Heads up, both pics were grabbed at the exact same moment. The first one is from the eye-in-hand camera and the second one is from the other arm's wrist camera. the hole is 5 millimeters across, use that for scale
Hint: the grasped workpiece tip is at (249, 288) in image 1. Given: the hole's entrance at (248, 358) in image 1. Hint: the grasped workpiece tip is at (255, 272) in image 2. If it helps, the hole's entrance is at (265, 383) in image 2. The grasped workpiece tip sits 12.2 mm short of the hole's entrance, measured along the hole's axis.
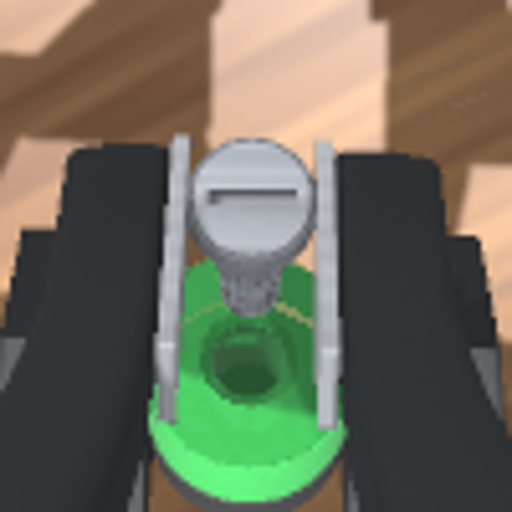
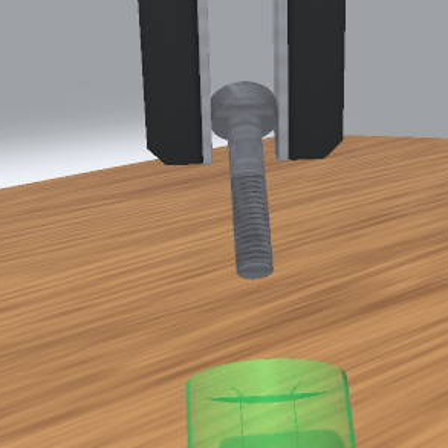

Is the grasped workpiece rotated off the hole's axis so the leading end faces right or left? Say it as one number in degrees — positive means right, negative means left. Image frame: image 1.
0
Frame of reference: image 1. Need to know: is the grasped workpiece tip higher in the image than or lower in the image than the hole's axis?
higher
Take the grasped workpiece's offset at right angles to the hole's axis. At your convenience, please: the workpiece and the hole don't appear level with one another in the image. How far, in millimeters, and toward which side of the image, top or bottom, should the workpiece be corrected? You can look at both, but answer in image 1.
Toward the bottom, 1.9 mm
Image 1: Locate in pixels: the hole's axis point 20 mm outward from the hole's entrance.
(250, 288)
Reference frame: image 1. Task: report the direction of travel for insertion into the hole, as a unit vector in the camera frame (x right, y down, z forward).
[0.06, 0.35, 0.93]
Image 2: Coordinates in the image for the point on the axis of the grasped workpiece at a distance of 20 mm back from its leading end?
(243, 113)
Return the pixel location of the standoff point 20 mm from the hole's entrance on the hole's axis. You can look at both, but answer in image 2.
(251, 197)
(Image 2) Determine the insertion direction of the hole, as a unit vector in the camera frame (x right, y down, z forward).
[0.03, 0.89, -0.45]
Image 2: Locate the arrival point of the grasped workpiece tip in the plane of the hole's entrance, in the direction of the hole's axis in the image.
(263, 388)
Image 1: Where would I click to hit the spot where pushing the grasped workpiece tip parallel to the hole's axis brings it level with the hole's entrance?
(248, 330)
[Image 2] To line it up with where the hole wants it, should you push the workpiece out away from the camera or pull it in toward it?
Pull in
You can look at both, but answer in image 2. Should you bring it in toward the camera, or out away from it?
In toward the camera
